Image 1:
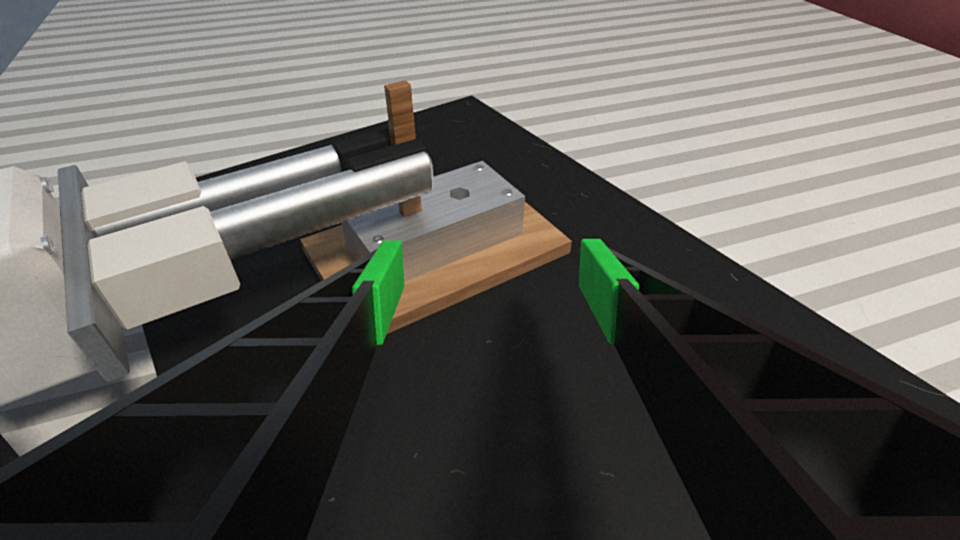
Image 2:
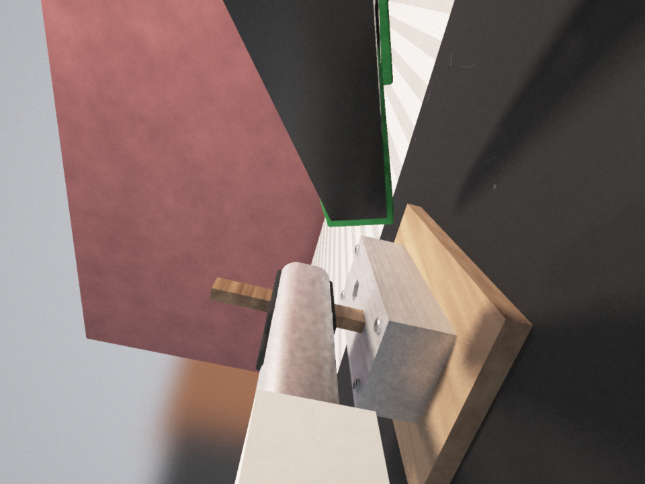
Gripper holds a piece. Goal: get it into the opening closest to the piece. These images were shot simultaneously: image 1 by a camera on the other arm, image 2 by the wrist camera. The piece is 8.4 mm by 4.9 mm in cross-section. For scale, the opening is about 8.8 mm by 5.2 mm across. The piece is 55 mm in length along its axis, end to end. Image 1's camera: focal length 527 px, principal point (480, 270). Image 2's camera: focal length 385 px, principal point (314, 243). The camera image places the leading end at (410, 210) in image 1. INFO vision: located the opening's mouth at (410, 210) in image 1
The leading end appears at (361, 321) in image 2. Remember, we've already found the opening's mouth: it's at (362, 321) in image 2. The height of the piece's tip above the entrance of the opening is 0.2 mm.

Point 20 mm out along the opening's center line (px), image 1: (406, 169)
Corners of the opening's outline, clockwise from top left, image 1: (398, 210), (416, 204), (422, 210), (403, 217)
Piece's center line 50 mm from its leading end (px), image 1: (398, 97)
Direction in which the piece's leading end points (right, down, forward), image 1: [-0.01, 0.73, 0.68]
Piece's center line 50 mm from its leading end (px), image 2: (226, 291)
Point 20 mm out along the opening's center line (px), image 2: (308, 310)
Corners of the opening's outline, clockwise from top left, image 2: (362, 309), (365, 322), (361, 334), (358, 321)
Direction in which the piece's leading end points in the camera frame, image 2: [0.97, 0.23, 0.09]
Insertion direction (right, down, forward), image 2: [0.97, 0.22, 0.09]
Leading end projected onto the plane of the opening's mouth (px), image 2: (362, 321)
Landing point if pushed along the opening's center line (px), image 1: (410, 210)
